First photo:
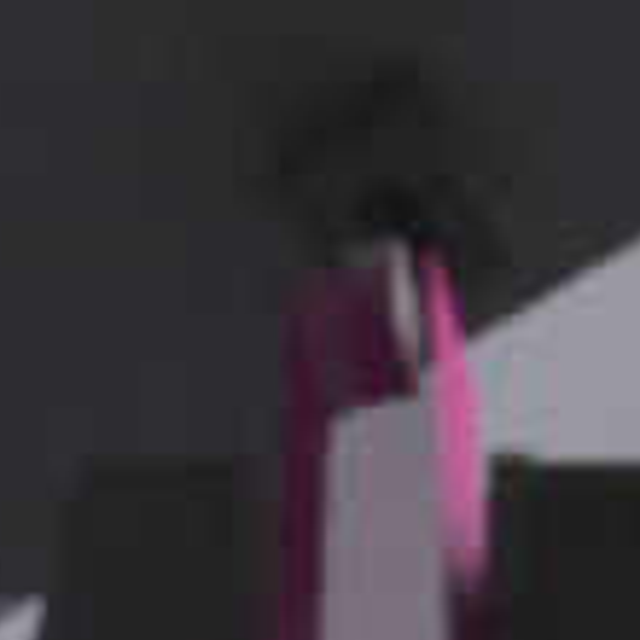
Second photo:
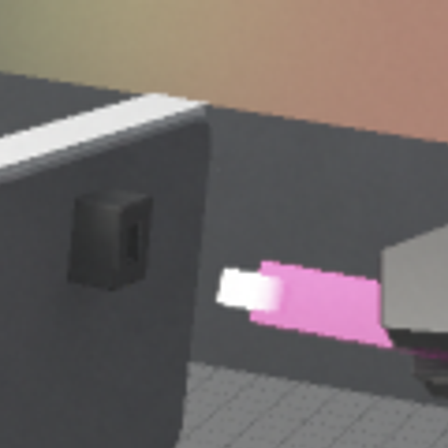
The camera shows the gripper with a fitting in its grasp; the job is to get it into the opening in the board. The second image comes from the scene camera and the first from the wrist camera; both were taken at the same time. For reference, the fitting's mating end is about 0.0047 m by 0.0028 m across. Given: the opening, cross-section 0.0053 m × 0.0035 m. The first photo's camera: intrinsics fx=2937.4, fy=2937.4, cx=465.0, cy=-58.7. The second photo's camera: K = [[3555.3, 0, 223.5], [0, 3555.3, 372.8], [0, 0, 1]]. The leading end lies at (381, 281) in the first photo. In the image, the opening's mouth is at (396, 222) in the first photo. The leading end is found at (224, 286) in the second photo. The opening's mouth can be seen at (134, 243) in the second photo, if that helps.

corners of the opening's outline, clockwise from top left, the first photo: (347, 202), (396, 173), (445, 242), (396, 272)
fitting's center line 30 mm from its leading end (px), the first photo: (379, 583)
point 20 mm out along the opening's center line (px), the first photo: (397, 374)
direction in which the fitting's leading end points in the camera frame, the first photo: [-0.02, -0.34, 0.94]
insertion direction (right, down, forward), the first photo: [-0.03, -0.31, 0.95]
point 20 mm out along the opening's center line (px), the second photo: (261, 271)
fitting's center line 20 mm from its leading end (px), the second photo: (355, 310)
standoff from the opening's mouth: 15.0 mm
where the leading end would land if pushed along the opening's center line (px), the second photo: (129, 266)
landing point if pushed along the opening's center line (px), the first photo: (381, 174)
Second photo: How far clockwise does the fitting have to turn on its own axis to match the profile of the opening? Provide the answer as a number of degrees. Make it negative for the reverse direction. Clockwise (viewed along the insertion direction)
-18
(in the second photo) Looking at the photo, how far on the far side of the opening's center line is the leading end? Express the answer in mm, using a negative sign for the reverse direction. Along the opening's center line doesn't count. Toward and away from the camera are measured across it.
-0.1
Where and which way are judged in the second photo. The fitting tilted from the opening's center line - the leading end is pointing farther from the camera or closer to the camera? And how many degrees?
closer, 1°
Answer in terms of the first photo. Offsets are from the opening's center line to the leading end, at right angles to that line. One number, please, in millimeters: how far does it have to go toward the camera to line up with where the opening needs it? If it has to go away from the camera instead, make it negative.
-3.1 mm
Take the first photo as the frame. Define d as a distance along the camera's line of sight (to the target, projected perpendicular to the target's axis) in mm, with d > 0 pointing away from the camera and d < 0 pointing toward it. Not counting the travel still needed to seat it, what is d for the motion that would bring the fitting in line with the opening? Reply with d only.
3.1
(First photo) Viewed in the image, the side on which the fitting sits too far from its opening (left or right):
Left
